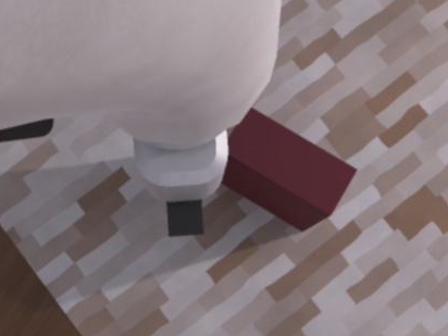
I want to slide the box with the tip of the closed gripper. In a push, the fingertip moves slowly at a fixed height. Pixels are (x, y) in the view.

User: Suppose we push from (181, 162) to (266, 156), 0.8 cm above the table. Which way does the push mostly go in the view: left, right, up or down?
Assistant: right

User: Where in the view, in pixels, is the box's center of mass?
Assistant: (278, 175)

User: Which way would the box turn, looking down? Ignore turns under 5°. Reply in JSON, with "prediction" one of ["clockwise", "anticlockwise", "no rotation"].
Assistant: {"prediction": "clockwise"}
